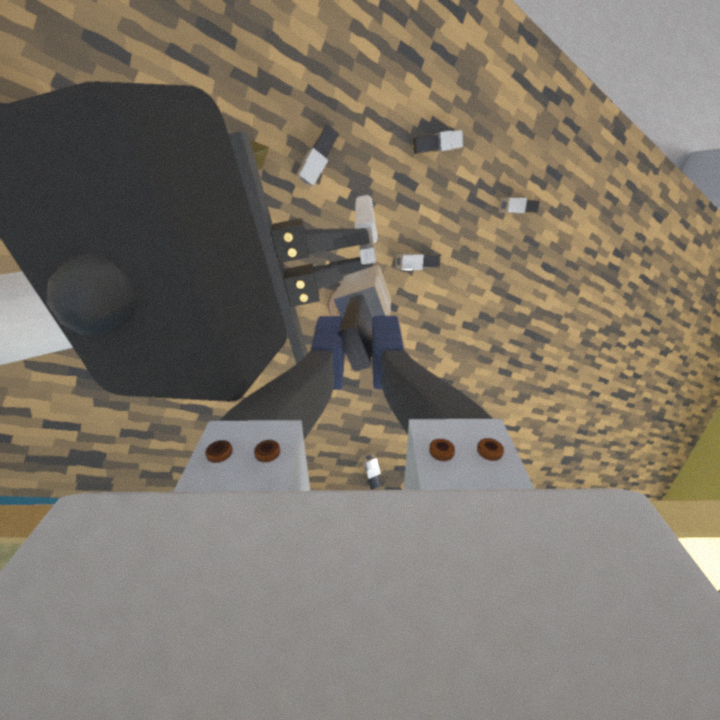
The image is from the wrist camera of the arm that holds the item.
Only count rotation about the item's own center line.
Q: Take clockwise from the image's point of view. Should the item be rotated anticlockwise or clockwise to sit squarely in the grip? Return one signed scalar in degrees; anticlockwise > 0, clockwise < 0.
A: -20
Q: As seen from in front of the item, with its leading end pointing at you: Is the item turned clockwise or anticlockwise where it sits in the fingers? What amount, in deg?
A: Clockwise, 20°
